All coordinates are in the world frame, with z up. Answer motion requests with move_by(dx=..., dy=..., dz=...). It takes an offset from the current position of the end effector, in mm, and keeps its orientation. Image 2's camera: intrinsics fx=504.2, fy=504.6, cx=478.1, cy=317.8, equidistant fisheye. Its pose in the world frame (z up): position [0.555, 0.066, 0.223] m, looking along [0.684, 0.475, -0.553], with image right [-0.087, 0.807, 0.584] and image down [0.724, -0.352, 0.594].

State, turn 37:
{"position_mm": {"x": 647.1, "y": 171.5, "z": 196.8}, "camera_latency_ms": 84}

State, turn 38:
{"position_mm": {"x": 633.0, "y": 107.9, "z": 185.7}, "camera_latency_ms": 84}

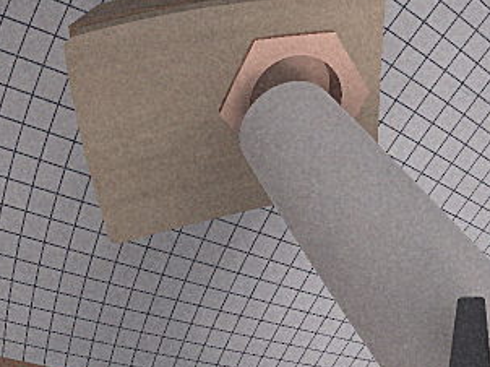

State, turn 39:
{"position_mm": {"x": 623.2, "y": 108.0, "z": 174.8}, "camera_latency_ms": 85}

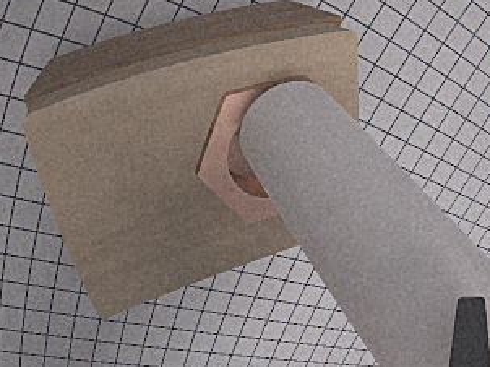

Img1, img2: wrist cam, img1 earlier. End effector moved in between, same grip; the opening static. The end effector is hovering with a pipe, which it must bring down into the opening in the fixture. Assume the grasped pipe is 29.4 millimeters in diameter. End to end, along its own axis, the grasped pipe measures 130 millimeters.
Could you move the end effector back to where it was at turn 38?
move_by(dx=9.8, dy=-0.1, dz=10.9)

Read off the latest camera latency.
85 ms
